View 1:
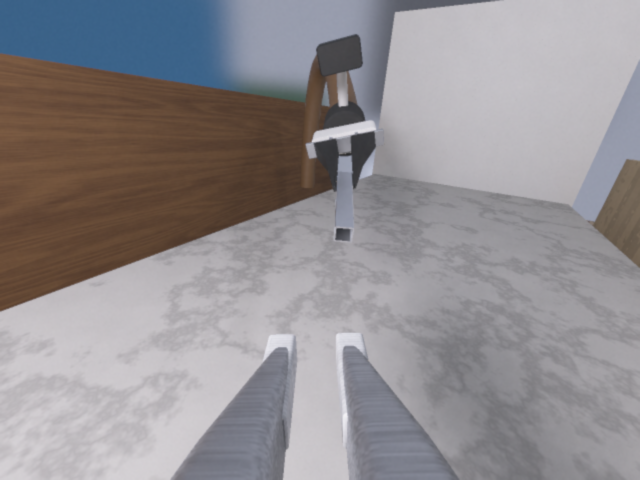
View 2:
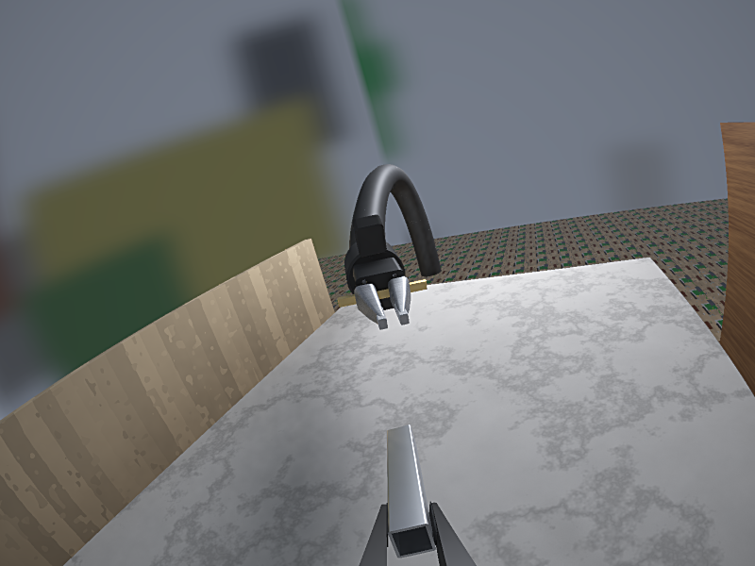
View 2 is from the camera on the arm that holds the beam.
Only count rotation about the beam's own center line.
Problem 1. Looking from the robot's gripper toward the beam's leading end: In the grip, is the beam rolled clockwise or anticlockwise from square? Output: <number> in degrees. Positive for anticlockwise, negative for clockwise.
15
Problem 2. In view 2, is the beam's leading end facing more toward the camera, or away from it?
Away
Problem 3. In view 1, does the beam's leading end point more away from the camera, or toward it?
Toward
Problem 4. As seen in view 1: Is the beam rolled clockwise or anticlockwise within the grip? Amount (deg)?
15° clockwise
